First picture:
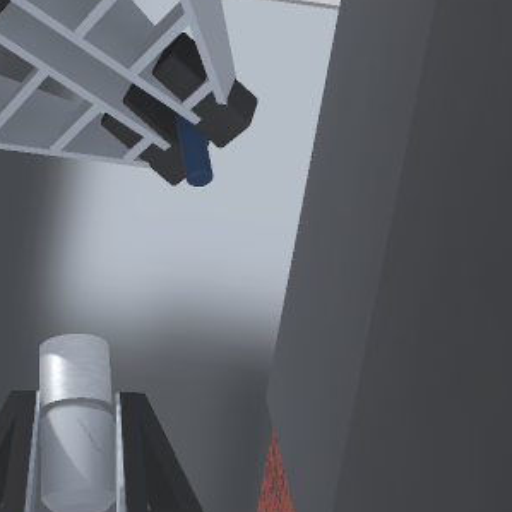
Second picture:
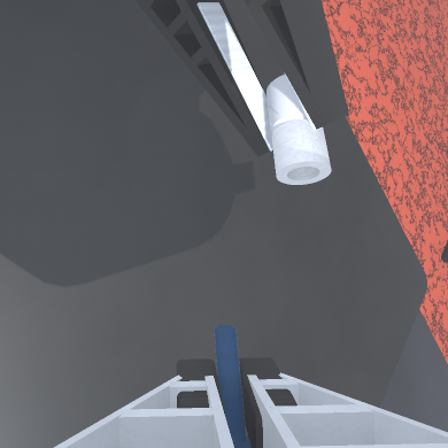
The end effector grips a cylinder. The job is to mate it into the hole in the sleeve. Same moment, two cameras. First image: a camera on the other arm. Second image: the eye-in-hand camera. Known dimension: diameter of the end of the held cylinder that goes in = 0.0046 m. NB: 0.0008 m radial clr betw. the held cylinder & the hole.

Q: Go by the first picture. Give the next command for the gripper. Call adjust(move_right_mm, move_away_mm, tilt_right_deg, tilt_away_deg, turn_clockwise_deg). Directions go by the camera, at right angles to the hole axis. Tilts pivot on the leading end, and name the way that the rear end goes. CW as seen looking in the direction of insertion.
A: adjust(-22.7, 0.6, 2, -2, 0)
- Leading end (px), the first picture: [200, 181]
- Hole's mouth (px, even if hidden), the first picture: [74, 347]
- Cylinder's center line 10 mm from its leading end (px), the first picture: [192, 135]
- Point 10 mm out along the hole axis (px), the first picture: [71, 289]
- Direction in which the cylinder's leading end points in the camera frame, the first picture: [0.08, 0.81, -0.58]
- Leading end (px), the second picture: [224, 325]
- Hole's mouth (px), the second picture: [303, 173]
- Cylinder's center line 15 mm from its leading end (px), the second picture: [231, 409]
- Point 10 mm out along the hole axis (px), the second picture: [310, 220]
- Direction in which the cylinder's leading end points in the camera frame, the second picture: [-0.02, -0.89, 0.45]
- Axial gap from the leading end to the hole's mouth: 28 mm
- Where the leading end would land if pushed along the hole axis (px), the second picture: [220, 203]
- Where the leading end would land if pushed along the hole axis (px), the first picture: [221, 334]
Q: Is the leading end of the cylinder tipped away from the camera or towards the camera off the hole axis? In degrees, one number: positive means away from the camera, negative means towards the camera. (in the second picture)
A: -1
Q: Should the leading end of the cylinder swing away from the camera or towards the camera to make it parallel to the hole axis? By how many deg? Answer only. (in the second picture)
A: Away, 1 degree
